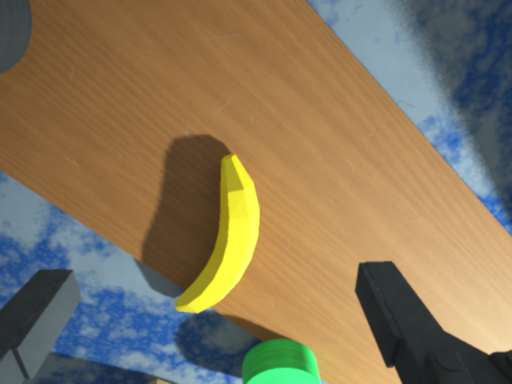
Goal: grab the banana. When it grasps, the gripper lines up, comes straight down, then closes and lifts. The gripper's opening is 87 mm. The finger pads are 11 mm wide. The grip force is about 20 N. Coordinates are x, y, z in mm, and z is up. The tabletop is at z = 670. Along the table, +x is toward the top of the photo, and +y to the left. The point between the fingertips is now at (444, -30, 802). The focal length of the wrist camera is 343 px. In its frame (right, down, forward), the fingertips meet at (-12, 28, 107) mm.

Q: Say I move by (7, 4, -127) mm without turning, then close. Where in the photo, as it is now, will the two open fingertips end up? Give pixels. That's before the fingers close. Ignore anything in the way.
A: (156, 140) and (293, 138)

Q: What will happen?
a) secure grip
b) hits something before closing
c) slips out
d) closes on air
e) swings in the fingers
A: d

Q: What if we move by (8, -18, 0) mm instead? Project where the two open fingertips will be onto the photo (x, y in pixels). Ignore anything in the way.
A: (131, 262) and (415, 255)
